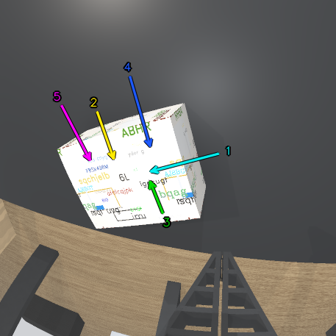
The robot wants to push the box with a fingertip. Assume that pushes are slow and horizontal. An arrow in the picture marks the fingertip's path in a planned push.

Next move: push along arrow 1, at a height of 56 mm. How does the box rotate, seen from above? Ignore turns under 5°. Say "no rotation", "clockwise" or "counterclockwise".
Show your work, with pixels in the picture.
The push goes from (218, 153) to (151, 171).
In the picture, it goes mostly left.
The center of mass is at (134, 169). Projected to the push's height, it's at (128, 177).
The push's line passes through the center of mass.
Pushing left, through the center of mass, slides it with almost no turn.
Answer: no rotation
